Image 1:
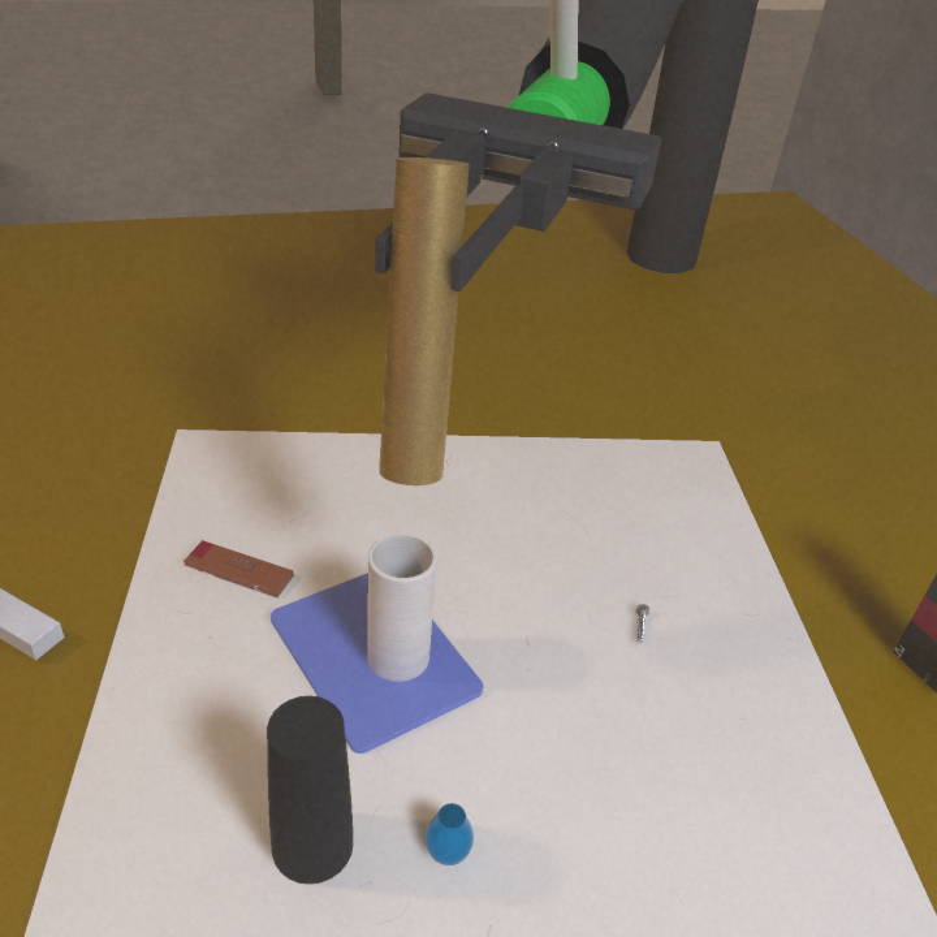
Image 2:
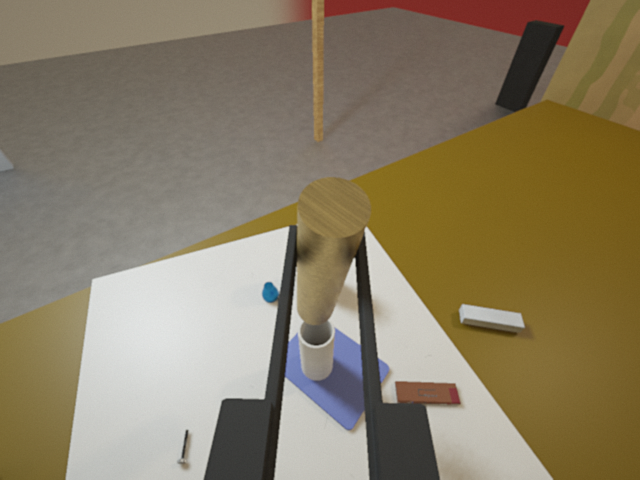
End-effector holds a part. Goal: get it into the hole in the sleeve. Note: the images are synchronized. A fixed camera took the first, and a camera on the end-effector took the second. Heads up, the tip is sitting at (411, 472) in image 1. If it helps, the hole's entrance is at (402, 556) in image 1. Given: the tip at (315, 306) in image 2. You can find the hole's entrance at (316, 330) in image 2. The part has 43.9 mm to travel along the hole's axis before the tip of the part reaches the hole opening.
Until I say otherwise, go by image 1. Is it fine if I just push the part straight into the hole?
Not yet. Tilt the part's back end 16° toward the camera, pivoting on its tip. Move the part 2 mm left and 4 mm toward the camera. Then push it straight in.
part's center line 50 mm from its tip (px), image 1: (419, 356)
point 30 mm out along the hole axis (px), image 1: (404, 504)
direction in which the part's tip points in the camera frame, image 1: [-0.08, 0.92, 0.39]
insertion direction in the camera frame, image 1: [-0.07, 0.77, 0.63]
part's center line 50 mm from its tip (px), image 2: (320, 280)
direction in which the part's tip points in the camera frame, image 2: [-0.07, 0.48, 0.87]
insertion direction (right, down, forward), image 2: [0.00, 0.70, 0.72]
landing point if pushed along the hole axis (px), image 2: (315, 335)
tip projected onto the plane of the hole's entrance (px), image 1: (407, 549)
